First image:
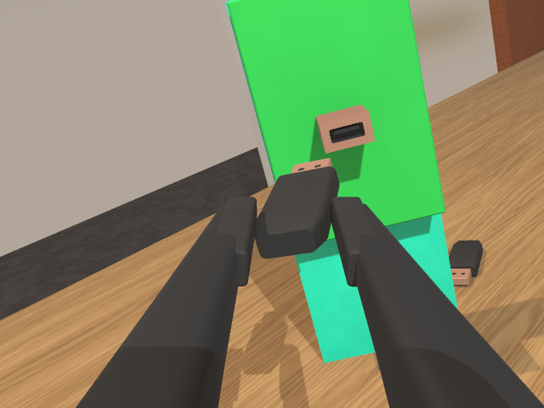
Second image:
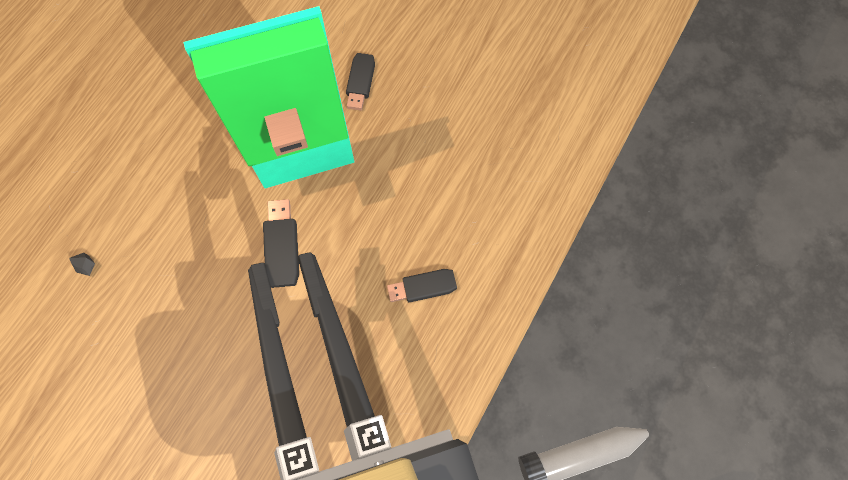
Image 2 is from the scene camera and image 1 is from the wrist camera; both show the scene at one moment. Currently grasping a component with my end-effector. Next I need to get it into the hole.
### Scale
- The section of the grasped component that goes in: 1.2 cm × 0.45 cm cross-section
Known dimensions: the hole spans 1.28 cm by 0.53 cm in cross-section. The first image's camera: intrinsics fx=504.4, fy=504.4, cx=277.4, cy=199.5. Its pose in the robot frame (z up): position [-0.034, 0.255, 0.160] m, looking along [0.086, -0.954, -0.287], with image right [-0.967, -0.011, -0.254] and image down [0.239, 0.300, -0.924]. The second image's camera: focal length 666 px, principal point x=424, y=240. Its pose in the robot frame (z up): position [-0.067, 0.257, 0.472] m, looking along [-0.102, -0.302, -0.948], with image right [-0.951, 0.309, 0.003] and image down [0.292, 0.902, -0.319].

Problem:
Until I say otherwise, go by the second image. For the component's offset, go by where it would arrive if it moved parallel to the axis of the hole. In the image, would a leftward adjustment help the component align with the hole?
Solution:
No
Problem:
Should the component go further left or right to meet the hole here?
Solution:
right
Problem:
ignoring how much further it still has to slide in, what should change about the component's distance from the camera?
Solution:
make it closer
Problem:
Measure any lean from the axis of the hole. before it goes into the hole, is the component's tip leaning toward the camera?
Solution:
yes
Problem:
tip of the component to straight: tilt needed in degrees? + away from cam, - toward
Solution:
+6°
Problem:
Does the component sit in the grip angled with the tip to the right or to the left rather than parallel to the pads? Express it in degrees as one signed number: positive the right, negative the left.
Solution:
11
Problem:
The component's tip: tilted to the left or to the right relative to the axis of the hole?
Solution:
Right
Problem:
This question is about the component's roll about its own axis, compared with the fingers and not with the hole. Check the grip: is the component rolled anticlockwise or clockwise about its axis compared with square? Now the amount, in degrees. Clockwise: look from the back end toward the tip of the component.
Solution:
16° anticlockwise
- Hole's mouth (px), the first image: x=347, y=132
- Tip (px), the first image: x=313, y=167
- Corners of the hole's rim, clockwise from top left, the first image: x=328, y=130, x=362, y=121, x=365, y=135, x=331, y=143
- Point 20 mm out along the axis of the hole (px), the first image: x=354, y=143
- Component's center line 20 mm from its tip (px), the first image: x=304, y=193
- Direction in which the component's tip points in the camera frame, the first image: [0.20, -0.43, 0.88]
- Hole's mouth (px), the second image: x=290, y=147
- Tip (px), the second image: x=278, y=201
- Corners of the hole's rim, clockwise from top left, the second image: x=279, y=148, x=300, y=142, x=302, y=146, x=281, y=152
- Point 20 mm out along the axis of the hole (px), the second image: x=299, y=177
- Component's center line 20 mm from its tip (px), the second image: x=280, y=235
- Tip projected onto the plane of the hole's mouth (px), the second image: x=266, y=156
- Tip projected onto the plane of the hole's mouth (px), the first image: x=309, y=148
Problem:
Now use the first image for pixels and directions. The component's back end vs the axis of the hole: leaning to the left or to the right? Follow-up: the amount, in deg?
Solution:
11° left
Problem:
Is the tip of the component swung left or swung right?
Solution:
It's swung right.
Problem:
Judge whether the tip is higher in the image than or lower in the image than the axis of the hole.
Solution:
Lower
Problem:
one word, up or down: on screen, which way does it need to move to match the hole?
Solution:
up
